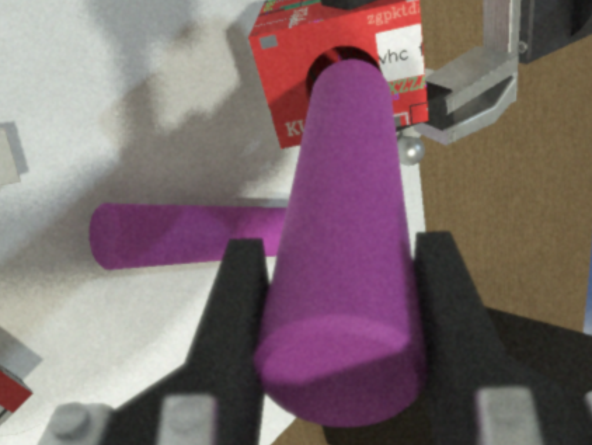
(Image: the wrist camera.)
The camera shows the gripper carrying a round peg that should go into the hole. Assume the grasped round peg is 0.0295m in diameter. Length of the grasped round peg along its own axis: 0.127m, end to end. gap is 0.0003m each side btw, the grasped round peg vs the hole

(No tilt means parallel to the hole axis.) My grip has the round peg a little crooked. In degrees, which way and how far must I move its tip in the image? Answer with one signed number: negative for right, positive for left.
3.2°
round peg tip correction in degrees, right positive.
-3.2
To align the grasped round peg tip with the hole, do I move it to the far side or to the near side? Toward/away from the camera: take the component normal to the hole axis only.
near side
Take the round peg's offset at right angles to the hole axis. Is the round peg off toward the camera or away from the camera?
away from the camera
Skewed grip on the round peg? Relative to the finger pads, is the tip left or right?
right
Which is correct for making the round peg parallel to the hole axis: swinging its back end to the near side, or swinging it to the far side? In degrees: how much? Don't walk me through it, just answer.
far side, 0.5 deg
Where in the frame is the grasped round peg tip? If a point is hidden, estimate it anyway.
[351, 99]
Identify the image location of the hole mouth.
[344, 87]
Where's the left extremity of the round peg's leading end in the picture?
[316, 102]
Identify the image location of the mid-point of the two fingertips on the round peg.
[340, 275]
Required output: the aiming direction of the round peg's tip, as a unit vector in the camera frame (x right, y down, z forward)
[0.06, -0.63, 0.77]
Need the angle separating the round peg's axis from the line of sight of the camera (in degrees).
20.9 deg
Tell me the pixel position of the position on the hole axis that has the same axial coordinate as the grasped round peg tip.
[344, 92]
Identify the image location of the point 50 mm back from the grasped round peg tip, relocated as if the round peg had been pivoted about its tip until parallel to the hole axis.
[358, 163]
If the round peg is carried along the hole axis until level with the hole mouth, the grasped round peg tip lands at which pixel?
[350, 93]
